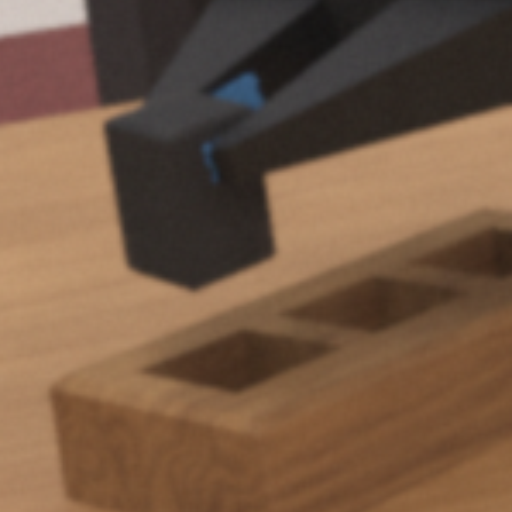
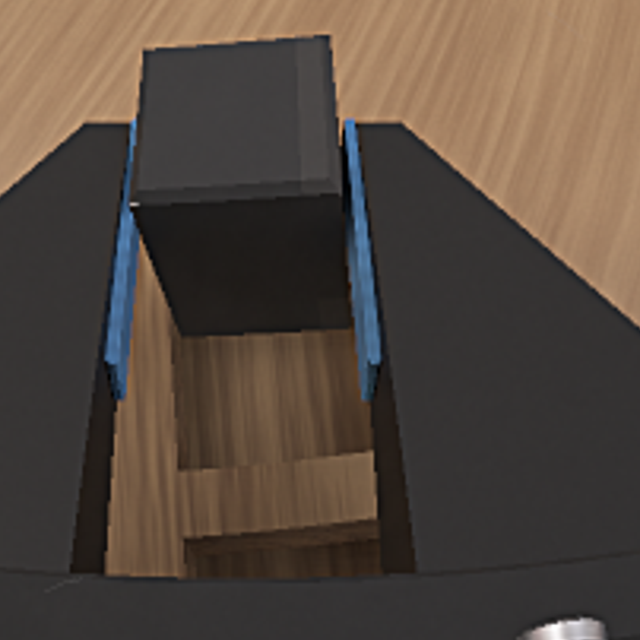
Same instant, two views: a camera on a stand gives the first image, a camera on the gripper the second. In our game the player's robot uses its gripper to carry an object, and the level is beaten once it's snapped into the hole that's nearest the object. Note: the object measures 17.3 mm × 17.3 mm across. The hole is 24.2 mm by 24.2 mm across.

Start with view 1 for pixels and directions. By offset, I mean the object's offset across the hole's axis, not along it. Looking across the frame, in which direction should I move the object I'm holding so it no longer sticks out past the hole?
To the right.

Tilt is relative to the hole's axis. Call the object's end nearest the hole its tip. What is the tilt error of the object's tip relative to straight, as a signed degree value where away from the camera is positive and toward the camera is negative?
+5°

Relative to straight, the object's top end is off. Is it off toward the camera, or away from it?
toward

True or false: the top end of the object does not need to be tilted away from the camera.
False

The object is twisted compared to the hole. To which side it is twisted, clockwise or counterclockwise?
Clockwise

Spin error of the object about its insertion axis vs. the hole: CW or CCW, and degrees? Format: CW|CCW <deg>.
CW 5

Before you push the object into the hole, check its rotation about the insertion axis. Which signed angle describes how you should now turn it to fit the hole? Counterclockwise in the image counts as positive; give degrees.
+5°

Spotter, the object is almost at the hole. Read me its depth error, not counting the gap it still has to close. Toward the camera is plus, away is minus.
+3 mm

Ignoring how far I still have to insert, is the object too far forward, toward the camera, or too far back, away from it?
It's too far forward.
